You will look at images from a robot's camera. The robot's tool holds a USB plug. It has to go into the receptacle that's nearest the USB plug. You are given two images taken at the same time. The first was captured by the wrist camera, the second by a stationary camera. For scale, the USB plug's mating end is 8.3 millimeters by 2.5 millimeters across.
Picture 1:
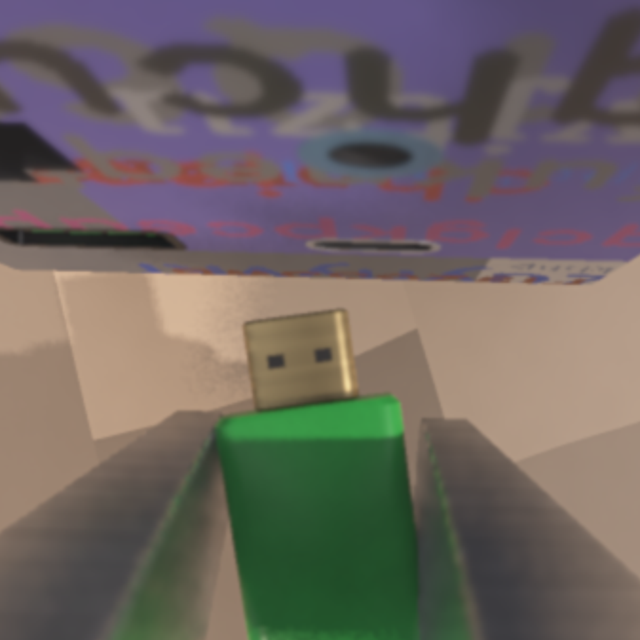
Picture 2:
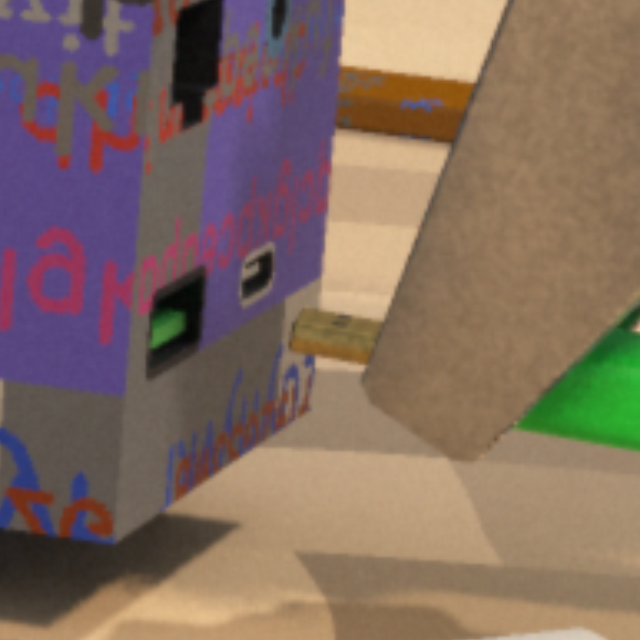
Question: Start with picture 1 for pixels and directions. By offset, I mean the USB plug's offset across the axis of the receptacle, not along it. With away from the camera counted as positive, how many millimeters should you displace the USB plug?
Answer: -3.0 mm

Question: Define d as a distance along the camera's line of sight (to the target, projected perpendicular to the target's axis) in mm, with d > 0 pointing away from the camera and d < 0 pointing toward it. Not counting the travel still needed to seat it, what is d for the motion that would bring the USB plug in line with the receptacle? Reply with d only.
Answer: -3.0

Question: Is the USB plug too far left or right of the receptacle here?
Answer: left

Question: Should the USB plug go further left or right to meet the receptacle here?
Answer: right

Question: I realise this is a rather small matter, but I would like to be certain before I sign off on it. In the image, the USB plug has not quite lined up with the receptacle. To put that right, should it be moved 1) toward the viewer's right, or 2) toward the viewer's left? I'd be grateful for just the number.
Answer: 1

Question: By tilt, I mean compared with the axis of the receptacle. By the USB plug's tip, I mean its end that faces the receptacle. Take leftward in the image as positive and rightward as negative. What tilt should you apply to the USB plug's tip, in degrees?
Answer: -10°

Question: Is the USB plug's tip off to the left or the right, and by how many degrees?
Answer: The left, 10°

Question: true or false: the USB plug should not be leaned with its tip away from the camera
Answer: false

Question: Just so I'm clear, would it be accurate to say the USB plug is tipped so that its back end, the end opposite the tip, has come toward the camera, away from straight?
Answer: No

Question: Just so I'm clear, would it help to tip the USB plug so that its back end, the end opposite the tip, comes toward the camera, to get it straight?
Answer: Yes
